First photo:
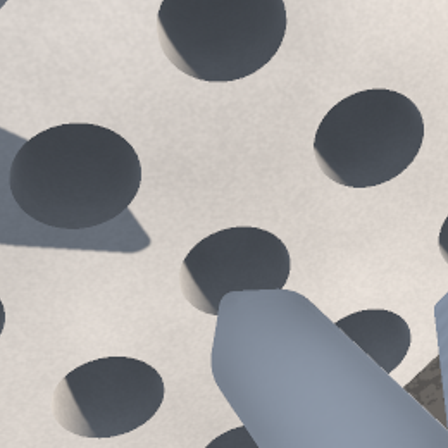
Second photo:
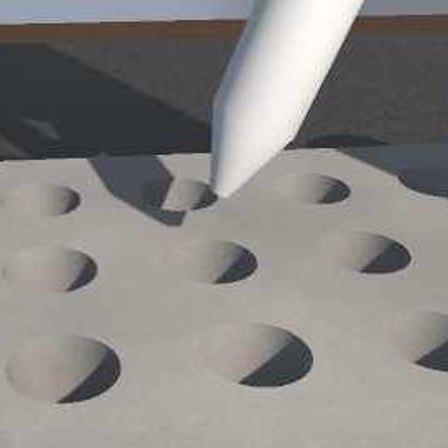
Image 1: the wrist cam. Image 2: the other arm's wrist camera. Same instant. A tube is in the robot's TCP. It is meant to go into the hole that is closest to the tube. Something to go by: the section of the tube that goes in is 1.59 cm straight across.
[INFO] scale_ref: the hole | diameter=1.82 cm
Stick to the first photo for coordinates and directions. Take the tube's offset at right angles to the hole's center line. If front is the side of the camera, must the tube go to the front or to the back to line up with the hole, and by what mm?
To the back, 4.4 mm.
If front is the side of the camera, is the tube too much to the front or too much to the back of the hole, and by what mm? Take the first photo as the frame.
Too much to the front, 4.4 mm.
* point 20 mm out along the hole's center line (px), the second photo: (221, 158)
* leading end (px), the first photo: (232, 304)
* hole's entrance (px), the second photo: (210, 260)
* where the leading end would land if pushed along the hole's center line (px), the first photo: (222, 253)
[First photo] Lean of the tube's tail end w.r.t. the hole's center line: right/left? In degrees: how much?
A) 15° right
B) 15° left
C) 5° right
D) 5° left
A
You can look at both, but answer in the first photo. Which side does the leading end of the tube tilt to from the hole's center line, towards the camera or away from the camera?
away
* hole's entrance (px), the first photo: (235, 272)
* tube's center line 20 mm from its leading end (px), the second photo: (269, 86)
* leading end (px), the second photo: (219, 193)
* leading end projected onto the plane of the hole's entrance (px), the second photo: (213, 249)
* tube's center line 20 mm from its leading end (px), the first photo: (285, 367)
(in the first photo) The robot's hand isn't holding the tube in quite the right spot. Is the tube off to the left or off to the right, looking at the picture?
It's off to the left.
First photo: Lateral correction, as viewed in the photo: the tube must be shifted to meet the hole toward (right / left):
Right
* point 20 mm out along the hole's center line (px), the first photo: (254, 365)
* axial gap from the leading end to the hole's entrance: 11.7 mm
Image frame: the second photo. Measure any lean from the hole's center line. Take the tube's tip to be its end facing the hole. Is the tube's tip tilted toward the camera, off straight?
Yes.
